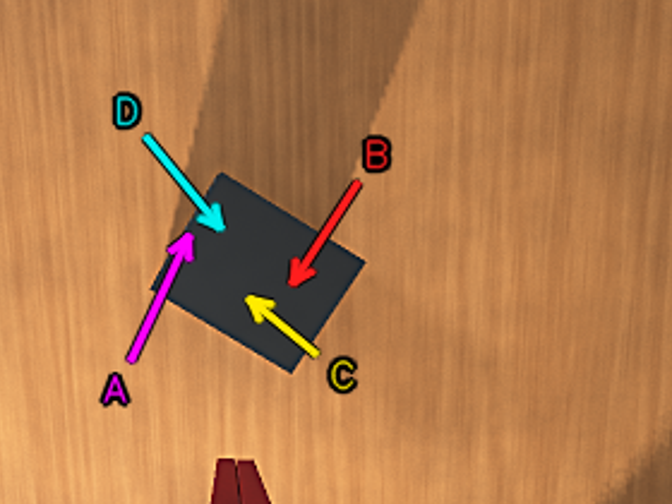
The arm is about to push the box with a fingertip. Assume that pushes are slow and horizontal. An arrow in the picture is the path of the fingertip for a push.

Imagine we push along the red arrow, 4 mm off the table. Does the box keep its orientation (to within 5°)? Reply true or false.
false
